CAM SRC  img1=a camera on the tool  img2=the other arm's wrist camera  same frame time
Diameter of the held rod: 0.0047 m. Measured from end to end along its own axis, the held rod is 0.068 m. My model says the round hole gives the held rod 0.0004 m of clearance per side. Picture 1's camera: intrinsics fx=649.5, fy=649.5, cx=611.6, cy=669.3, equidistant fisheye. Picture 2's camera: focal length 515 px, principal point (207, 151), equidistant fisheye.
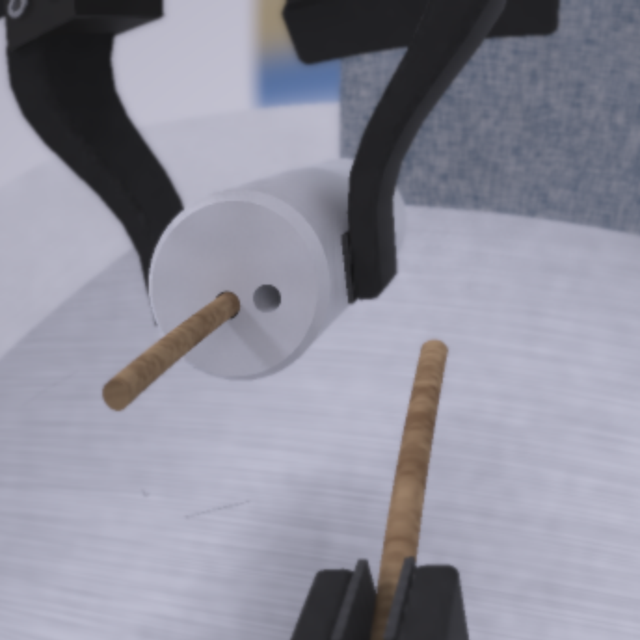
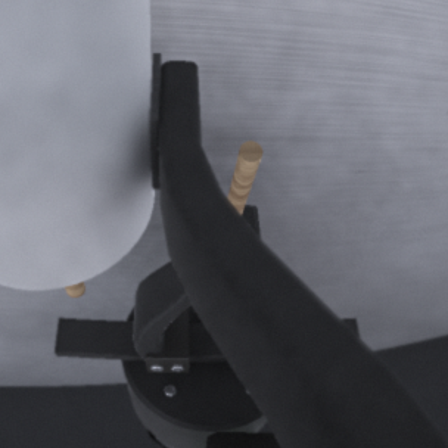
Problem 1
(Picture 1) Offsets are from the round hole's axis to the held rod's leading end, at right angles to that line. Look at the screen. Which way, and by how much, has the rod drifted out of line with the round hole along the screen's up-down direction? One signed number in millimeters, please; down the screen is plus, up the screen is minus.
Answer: +14 mm

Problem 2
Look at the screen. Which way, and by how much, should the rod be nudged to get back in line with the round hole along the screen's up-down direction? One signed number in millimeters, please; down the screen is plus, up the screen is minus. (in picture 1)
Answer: -14 mm

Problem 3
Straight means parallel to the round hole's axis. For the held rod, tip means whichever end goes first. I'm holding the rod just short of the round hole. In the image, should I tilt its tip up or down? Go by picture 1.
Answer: Down

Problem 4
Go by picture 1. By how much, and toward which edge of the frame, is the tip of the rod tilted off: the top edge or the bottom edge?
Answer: 18° toward the top edge

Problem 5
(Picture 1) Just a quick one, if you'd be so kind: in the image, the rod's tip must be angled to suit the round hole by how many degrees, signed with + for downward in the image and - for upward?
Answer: +18°

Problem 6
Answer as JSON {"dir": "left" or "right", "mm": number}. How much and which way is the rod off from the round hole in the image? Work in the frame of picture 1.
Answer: {"dir": "right", "mm": 29}

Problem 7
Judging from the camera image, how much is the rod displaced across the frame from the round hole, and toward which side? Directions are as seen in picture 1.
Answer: 29 mm toward the right
